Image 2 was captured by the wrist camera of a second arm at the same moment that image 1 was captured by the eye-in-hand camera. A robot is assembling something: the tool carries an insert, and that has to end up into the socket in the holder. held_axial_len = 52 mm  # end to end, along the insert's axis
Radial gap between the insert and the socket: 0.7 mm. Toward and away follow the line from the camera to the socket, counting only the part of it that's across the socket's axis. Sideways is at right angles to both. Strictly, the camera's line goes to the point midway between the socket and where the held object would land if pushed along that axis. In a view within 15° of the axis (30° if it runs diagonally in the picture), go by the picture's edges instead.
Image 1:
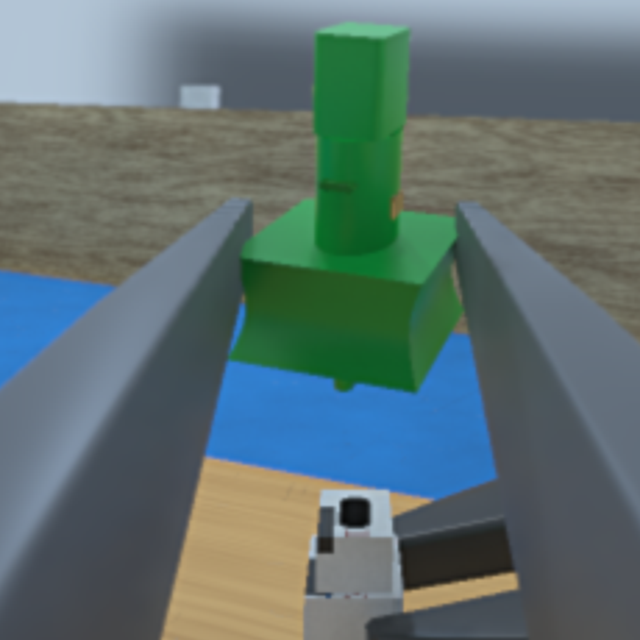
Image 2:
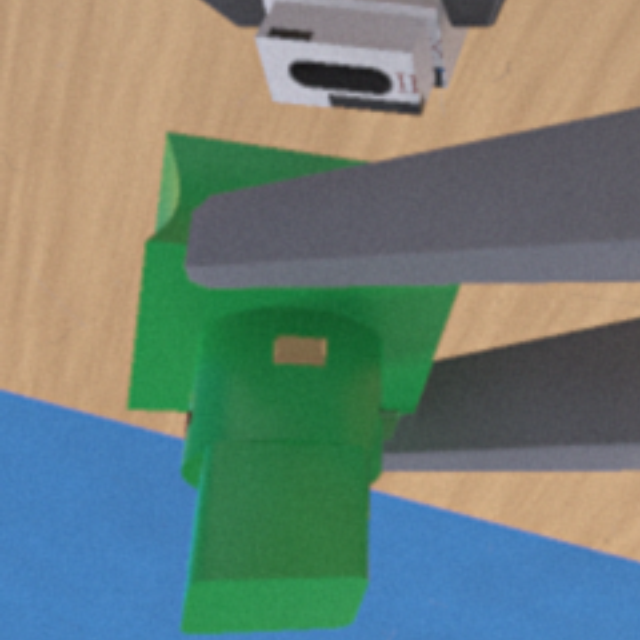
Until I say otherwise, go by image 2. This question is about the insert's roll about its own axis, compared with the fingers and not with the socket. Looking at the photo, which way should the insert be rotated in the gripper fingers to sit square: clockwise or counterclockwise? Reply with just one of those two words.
counterclockwise
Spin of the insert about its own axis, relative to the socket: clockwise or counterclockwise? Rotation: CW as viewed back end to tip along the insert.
clockwise
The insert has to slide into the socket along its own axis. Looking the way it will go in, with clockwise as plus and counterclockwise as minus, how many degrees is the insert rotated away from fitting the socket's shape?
+18.2°
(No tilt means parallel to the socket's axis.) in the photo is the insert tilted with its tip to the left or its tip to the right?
left
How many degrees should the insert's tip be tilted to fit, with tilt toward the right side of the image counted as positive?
12.5°
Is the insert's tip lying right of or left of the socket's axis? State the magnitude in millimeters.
1.9 mm right
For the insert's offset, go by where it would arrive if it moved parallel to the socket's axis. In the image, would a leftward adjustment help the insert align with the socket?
Yes
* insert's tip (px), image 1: (352, 375)
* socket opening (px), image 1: (355, 512)
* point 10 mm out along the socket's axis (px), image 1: (356, 445)
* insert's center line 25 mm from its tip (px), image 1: (357, 215)
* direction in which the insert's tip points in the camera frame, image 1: [-0.04, 0.97, 0.23]
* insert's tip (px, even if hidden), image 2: (305, 197)
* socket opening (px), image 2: (341, 77)
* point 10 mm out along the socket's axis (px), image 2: (317, 129)
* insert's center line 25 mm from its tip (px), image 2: (293, 366)
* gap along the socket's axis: 20.9 mm
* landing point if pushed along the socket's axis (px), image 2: (355, 83)
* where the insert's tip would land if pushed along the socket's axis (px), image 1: (349, 516)
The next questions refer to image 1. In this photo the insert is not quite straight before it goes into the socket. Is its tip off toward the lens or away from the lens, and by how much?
Away from the lens, 14.3°
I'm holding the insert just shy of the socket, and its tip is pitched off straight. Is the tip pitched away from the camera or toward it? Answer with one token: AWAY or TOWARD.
AWAY
